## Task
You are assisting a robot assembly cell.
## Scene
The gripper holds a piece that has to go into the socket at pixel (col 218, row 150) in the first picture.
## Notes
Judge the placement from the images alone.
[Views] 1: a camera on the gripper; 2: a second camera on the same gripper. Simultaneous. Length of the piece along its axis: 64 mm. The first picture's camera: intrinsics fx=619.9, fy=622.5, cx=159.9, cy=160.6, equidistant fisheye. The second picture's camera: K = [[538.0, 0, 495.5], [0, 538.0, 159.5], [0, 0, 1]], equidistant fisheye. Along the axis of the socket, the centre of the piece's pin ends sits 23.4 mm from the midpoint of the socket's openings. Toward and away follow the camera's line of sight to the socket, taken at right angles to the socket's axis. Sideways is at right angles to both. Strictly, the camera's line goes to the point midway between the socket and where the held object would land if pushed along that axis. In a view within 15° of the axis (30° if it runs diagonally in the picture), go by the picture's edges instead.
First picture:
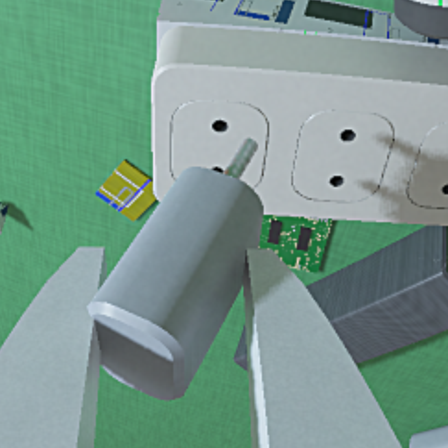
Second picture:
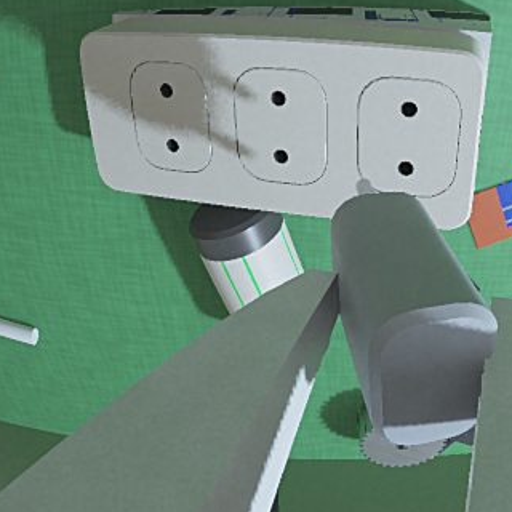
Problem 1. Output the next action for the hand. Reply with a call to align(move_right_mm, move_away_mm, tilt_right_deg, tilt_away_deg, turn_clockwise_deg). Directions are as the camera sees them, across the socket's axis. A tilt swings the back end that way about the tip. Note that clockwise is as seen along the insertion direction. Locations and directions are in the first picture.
align(-9.1, 13.3, 21, -3, 0)
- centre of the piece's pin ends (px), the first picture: [248, 169]
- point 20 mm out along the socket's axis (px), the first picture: [215, 194]
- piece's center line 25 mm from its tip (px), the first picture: [210, 234]
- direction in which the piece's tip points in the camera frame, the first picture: [0.47, -0.63, 0.62]
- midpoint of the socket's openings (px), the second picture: [407, 139]
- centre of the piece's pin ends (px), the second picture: [363, 217]
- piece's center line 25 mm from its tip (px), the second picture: [383, 268]
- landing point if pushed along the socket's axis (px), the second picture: [377, 177]
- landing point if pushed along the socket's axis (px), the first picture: [249, 117]
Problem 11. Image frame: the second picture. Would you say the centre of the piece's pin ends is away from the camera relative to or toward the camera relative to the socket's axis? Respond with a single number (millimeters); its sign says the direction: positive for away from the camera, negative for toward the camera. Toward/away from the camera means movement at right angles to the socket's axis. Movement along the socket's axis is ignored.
15.3
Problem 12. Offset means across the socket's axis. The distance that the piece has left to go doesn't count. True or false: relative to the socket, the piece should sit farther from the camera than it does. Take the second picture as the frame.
False
